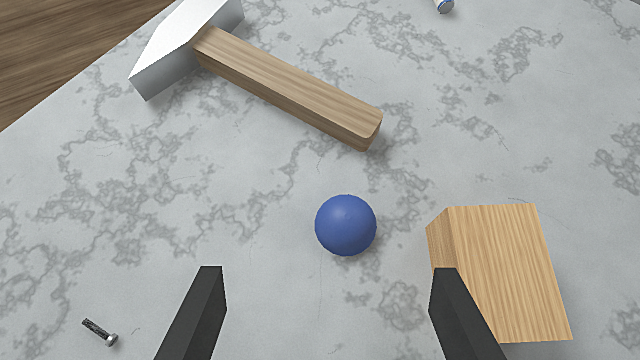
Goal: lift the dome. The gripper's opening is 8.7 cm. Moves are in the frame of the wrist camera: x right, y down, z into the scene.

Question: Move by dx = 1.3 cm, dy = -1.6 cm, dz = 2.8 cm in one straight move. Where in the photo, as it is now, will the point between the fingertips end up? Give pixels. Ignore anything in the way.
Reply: (352, 240)

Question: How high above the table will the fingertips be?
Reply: 6.1 cm

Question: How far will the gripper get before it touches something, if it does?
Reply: All the way

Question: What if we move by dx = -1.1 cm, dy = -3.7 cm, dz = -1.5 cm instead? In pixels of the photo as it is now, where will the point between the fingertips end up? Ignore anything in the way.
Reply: (299, 203)
